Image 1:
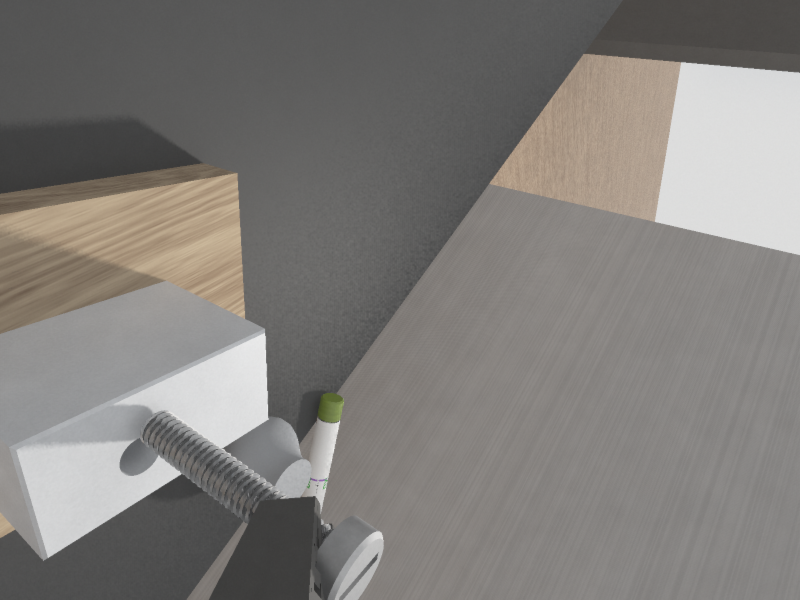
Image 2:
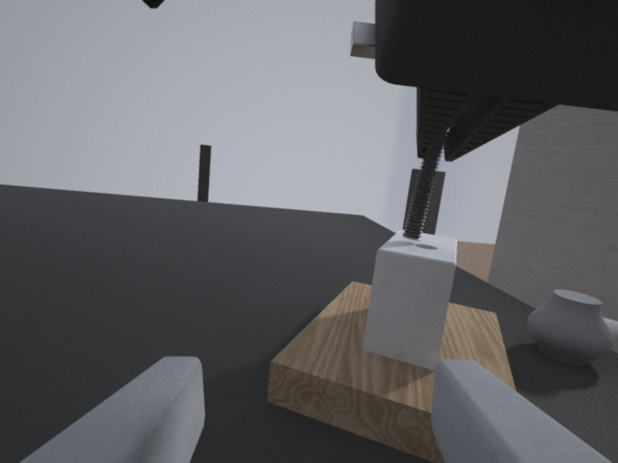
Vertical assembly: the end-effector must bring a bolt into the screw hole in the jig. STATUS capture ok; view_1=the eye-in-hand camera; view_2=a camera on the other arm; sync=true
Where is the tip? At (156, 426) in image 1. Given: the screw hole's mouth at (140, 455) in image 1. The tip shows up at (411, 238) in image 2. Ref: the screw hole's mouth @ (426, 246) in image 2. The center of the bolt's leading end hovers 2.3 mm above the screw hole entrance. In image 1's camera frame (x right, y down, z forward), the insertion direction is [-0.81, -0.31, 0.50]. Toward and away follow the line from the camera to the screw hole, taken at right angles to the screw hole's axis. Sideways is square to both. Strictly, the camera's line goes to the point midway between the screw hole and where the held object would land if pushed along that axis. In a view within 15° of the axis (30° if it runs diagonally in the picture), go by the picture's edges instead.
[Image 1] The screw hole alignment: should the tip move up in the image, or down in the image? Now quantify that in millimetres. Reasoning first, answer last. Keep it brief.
Tip at (156, 426), screw hole at (140, 455)
Gap along the axis ≈ 2.3 mm
Pushed straight in, it lands at (150, 422)
Its miss has a component of 32.6 px up in the image
Scale that way ≈ 4.32 px/mm
Offset = 32.6 / 4.32 = 7.5 mm
So: Down, 7.5 mm
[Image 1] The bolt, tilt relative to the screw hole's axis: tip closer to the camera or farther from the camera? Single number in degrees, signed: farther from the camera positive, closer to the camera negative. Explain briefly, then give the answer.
Tip at (156, 426)
50 mm back along its center line: (302, 535)
If it were straight, that would be at (296, 528)
The difference has a component of 9.5 px farther from the camera
At about 2.22 px/mm, that's 9.5 / 2.22 = 4.3 mm
Its rear end leans asin(4.3 / 50) = 5° that way, so its tip points closer to the camera
So: -5
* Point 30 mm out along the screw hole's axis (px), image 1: (215, 514)
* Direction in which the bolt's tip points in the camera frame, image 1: [-0.82, -0.37, 0.43]
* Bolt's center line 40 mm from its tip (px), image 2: (430, 161)
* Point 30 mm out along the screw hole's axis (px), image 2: (436, 187)
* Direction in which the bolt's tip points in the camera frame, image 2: [-0.19, 0.96, 0.18]
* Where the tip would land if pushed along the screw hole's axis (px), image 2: (410, 242)
